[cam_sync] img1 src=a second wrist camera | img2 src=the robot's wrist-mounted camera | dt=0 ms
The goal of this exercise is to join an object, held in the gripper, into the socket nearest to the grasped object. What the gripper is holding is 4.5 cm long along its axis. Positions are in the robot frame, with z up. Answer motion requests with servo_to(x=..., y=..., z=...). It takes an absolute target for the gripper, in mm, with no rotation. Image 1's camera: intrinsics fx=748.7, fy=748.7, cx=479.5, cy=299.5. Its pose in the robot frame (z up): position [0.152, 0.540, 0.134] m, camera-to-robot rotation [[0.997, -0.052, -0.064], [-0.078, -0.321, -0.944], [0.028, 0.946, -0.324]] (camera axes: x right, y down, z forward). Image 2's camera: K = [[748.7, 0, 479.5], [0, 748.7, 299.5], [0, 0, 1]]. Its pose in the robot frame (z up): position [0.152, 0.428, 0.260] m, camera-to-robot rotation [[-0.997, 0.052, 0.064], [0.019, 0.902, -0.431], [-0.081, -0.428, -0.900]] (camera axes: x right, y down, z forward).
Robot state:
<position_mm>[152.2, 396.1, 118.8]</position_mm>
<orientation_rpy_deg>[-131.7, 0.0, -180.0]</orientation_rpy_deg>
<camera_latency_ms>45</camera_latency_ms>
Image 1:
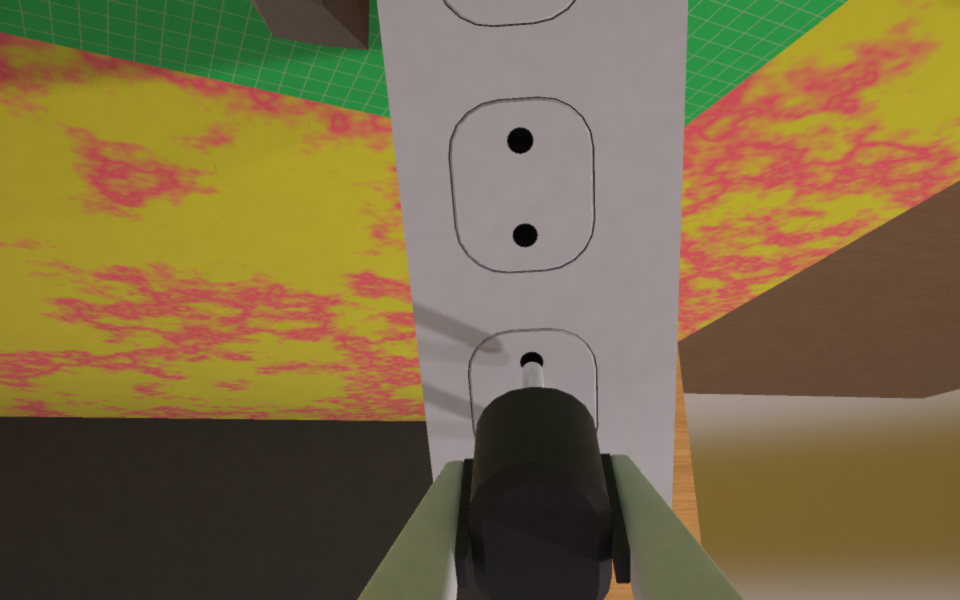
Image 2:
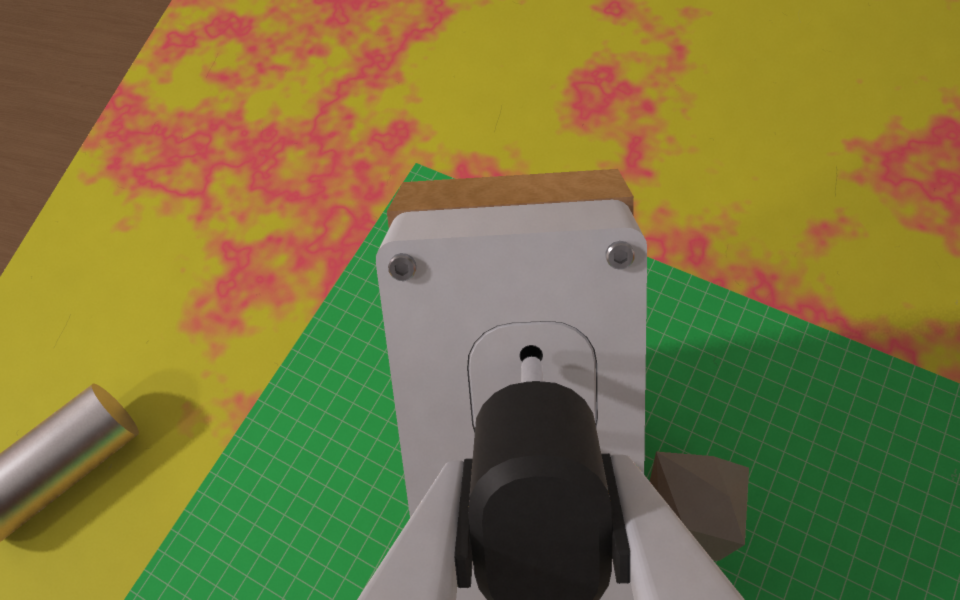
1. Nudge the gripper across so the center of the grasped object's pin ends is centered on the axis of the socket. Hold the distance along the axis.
servo_to(x=152.2, y=396.0, z=118.9)

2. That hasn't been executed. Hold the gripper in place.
servo_to(x=152.2, y=396.1, z=118.8)
